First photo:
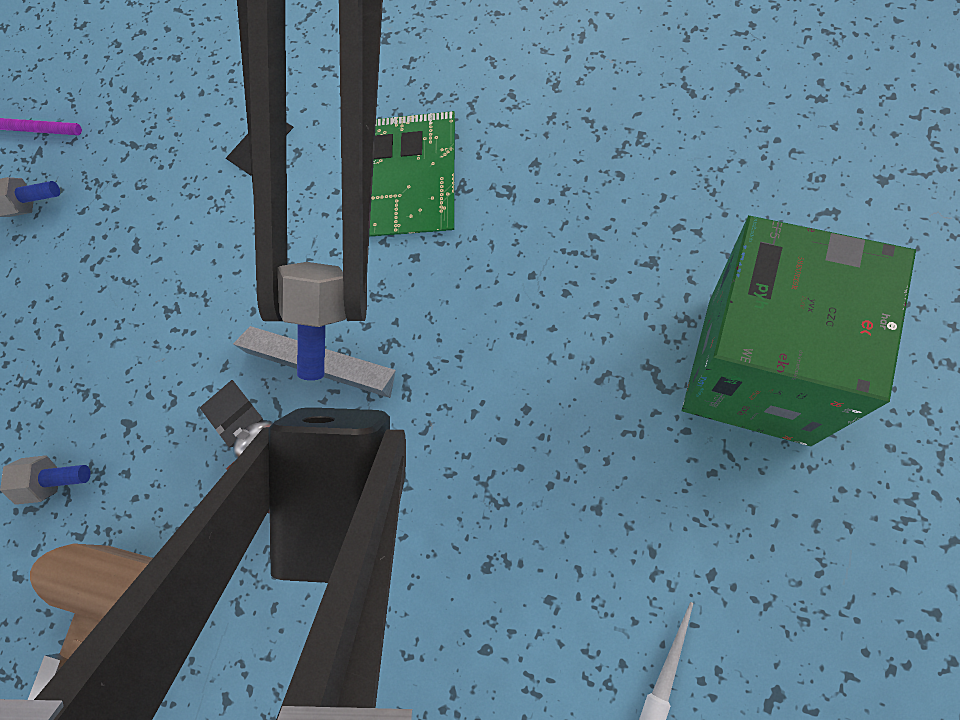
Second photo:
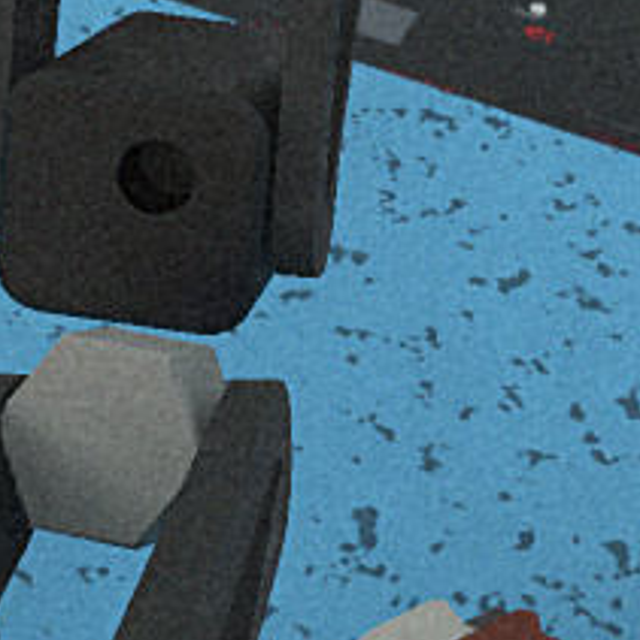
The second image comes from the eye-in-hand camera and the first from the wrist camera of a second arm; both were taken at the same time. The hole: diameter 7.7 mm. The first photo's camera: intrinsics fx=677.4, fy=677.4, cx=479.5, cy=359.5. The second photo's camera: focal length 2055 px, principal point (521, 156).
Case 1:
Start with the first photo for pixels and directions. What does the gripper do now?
Tilt the grasped peg's rear end 16° farther from the camera, pivoting on its tip. Move the grasped peg 2.0 mm right and 22.2 mm closer to the camera. Then push it straight in.
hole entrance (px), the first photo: (318, 419)
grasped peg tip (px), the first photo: (310, 374)
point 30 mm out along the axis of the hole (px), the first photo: (318, 301)
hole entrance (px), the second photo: (155, 179)
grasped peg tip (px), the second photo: (204, 410)
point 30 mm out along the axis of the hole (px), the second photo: (70, 261)
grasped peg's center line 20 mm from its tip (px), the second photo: (139, 430)
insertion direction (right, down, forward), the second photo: [0.07, -0.23, 0.97]
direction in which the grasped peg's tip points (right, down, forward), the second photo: [0.14, 0.04, 0.99]
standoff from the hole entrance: 8.2 mm
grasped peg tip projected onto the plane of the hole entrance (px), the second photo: (221, 383)
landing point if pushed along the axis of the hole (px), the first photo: (310, 403)
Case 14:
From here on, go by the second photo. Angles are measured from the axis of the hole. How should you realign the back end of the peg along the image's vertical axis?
Tilt it down
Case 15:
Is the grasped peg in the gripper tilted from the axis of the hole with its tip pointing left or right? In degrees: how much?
4° right
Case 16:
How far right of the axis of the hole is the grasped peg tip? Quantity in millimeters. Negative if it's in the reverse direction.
+6.0
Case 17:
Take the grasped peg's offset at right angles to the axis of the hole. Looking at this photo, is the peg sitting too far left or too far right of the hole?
It's sitting too far right.
